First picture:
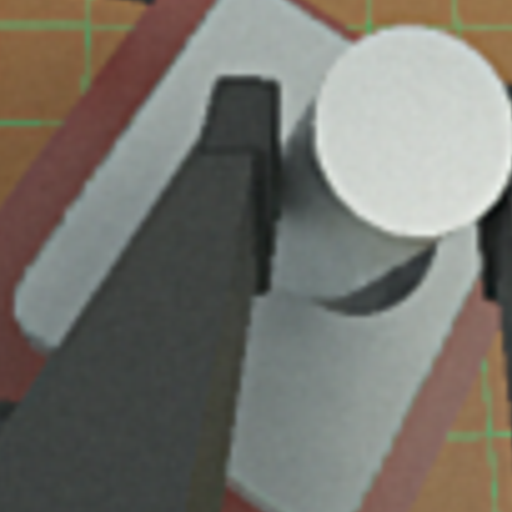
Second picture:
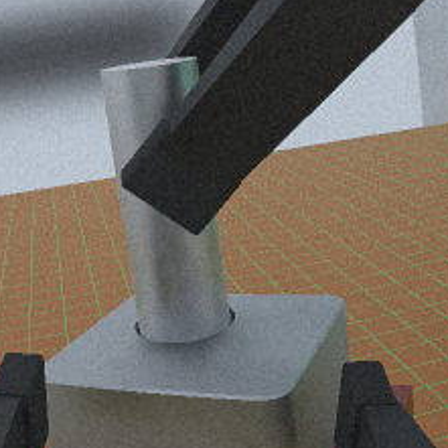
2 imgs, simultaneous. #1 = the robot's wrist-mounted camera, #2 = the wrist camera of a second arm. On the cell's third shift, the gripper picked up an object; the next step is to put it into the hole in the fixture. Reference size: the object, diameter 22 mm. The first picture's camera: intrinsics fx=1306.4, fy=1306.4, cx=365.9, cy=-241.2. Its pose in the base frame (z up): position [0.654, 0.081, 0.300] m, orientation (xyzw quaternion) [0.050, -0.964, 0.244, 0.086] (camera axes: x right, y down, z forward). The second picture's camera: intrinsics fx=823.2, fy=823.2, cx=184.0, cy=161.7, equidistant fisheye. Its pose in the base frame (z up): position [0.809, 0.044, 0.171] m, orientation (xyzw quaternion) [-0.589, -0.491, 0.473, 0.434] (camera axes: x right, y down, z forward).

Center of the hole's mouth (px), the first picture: (357, 225)
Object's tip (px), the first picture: (321, 219)
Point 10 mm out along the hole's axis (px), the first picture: (370, 214)
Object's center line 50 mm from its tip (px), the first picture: (391, 151)
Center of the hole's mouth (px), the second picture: (184, 320)
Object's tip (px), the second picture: (185, 324)
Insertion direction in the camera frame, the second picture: [0.13, 0.98, 0.18]
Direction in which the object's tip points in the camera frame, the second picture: [0.13, 0.98, 0.18]
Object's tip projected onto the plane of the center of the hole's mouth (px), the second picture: (185, 329)
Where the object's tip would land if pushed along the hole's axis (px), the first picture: (320, 221)
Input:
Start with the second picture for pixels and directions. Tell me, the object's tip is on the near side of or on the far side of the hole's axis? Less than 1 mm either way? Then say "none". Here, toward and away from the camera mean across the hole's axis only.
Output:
Near side
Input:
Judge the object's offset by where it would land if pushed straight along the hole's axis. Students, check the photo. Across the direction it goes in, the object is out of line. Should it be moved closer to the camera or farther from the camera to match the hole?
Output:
Farther
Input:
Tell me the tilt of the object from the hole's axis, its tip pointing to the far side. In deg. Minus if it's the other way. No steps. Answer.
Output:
0
